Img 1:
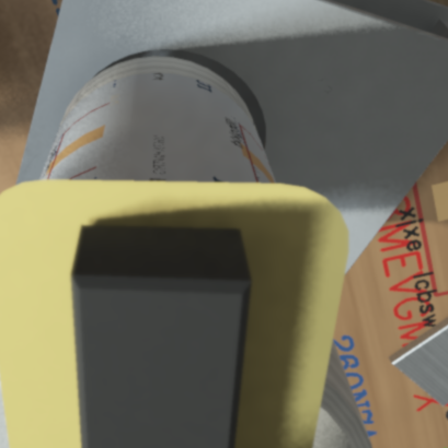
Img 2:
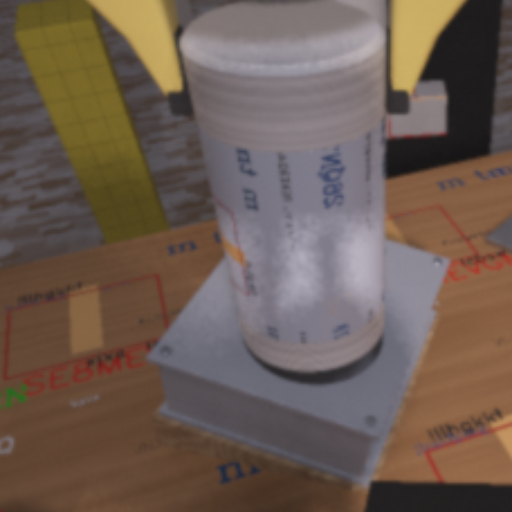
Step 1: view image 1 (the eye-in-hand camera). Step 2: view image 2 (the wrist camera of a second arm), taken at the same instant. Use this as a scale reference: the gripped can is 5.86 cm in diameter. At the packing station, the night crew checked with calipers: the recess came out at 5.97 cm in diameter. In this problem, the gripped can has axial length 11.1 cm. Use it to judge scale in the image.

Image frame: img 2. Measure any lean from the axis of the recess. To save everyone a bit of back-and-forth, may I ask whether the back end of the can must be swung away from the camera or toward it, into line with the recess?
Toward
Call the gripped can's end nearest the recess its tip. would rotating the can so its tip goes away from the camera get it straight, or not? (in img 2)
yes
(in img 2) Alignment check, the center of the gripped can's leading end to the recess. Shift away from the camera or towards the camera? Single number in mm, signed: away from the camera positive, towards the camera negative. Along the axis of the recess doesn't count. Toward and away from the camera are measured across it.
3
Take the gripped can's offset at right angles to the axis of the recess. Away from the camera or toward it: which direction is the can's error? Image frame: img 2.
Toward the camera.
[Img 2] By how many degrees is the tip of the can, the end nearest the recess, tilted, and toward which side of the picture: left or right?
8° to the right
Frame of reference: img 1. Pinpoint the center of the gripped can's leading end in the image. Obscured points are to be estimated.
(155, 149)
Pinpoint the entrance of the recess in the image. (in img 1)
(165, 139)
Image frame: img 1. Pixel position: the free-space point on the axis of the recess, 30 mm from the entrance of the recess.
(158, 198)
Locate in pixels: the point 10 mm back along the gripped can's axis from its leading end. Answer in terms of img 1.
(155, 164)
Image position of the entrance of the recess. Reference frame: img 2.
(313, 330)
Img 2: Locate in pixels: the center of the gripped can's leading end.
(313, 324)
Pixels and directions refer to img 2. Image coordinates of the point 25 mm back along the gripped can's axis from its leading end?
(308, 275)
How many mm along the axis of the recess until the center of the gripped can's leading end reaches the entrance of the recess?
6 mm
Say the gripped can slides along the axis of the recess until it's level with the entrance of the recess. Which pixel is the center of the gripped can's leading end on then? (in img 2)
(312, 335)
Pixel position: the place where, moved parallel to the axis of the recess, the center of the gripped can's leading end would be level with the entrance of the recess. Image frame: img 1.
(157, 138)
